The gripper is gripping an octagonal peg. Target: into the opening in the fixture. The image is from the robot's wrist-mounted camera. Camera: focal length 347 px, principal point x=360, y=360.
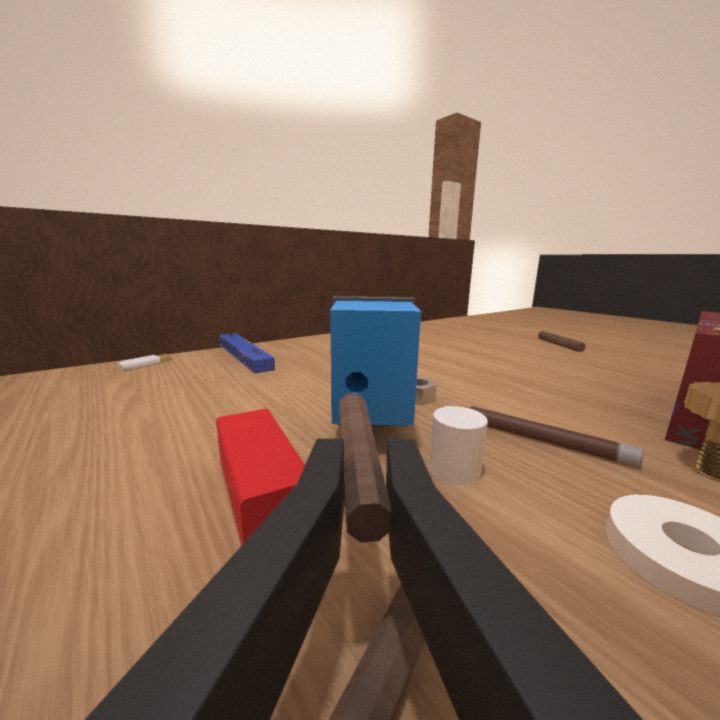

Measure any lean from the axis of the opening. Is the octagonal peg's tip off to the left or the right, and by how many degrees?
The left, 5.6°
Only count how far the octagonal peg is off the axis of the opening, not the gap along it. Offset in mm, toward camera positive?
-1.8 mm
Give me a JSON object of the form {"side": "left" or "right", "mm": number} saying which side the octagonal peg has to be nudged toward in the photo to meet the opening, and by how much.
{"side": "right", "mm": 1.3}
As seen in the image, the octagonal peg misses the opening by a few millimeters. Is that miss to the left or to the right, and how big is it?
To the left, 1.3 mm
